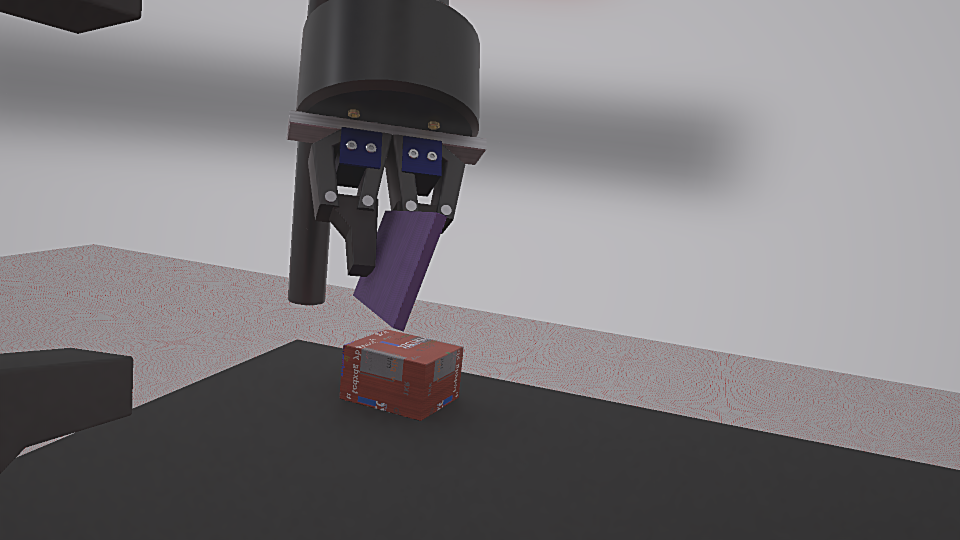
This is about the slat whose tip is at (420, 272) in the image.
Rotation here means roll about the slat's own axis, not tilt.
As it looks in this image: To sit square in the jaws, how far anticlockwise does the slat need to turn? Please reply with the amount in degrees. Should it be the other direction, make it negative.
15

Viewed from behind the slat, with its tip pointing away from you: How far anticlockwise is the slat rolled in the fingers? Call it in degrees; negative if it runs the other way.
15

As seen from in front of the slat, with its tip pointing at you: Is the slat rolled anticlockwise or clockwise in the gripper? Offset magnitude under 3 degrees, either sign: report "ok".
clockwise
